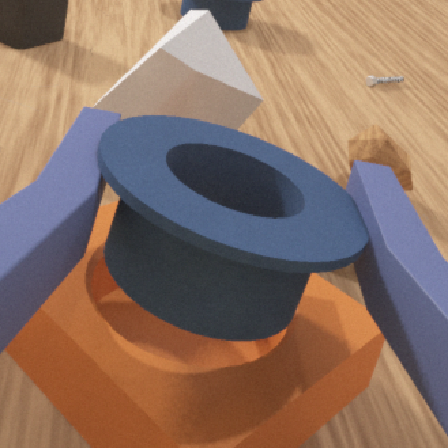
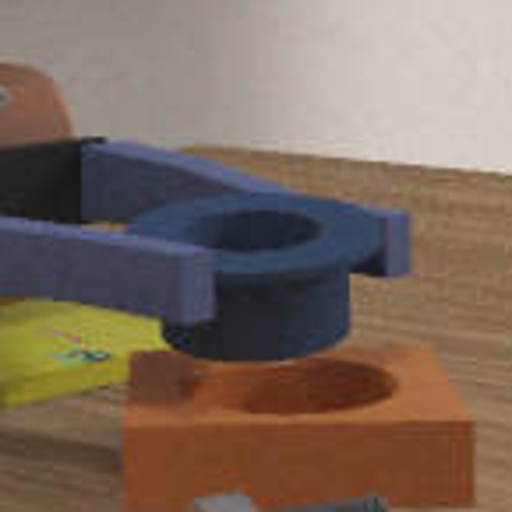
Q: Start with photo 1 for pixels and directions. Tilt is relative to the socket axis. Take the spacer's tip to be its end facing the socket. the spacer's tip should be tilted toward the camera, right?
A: no

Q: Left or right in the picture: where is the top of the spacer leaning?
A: Right

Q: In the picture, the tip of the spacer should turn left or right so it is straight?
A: right

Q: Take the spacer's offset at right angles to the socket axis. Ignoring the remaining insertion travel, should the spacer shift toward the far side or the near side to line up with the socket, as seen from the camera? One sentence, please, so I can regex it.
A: It should shift toward the far side.

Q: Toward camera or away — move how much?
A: 9 mm away from the camera.

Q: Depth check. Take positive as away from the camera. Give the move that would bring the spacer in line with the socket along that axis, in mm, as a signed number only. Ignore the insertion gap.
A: +9
